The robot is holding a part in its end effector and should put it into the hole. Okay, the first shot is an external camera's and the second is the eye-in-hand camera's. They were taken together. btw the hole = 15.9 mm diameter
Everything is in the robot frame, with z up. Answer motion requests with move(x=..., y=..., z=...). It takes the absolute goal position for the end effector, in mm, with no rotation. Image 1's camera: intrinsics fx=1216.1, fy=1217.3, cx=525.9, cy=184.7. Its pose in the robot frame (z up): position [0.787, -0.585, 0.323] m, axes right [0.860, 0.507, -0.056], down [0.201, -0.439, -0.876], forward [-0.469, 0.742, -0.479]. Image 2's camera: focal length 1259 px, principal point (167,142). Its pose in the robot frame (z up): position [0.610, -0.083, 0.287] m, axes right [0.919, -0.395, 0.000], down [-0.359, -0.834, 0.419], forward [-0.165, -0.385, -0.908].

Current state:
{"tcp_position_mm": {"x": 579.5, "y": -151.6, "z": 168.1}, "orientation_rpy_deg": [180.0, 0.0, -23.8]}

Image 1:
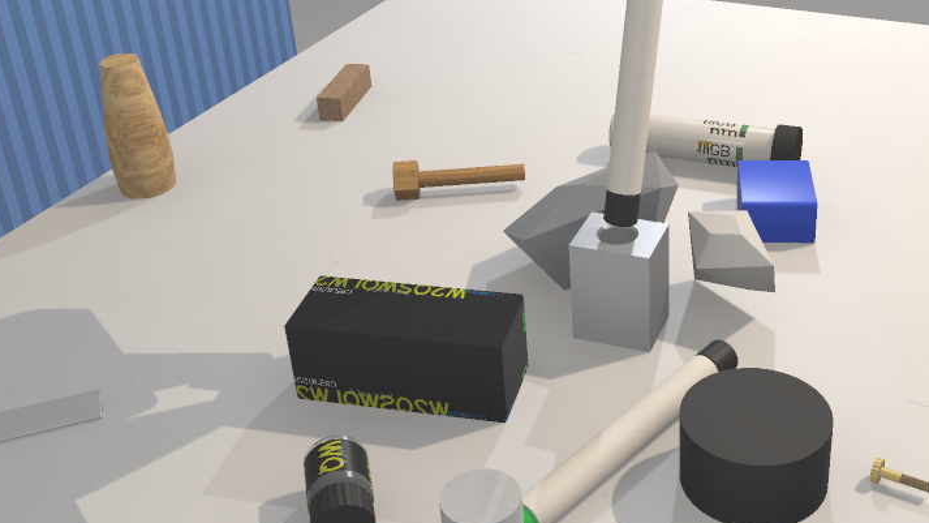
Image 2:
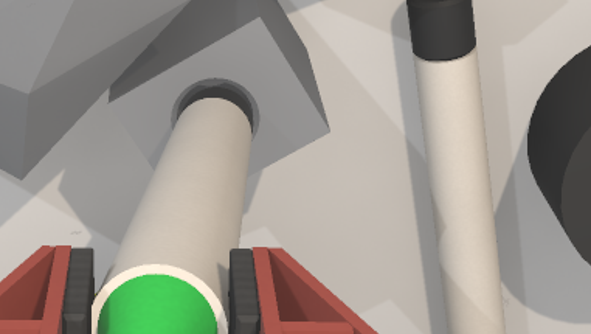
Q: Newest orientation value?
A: [180.0, 0.0, -23.8]
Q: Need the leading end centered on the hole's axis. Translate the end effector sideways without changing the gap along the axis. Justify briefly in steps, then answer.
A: Now at {"x": 579.5, "y": -151.6, "z": 168.1}
Move by {"x": -0.7, "y": -1.4, "z": 0.0}
x: 579.5 - 0.7 = 578.8
y: -151.6 - 1.4 = -153.0
z: 168.1 + 0.0 = 168.1
=> move(x=578.8, y=-153.0, z=168.1)
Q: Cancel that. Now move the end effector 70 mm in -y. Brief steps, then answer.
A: Now at {"x": 579.5, "y": -151.6, "z": 168.1}
Move by {"x": 0.0, "y": -70.0, "z": 0.0}
x: 579.5 + 0.0 = 579.5
y: -151.6 - 70.0 = -221.6
z: 168.1 + 0.0 = 168.1
=> move(x=579.5, y=-221.6, z=168.1)
